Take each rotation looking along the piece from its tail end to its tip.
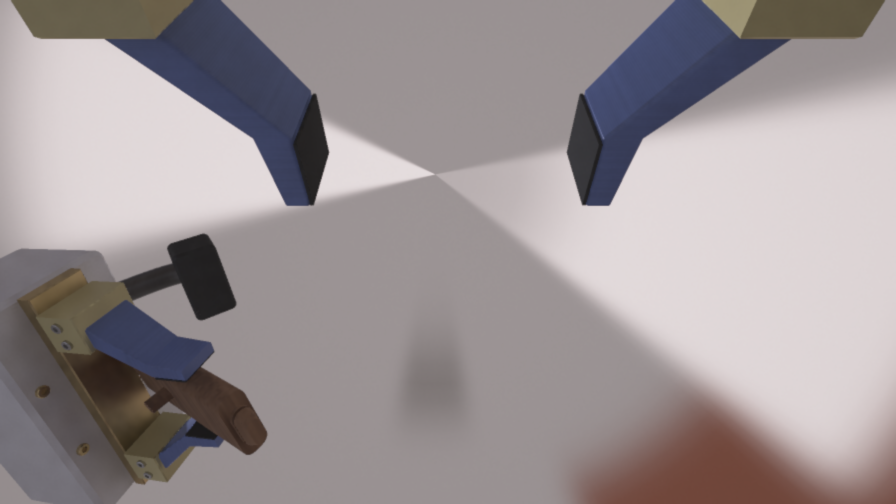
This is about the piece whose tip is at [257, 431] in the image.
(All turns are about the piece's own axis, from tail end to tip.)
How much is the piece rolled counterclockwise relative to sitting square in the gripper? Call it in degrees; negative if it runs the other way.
-6
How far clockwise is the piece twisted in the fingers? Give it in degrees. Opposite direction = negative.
+6
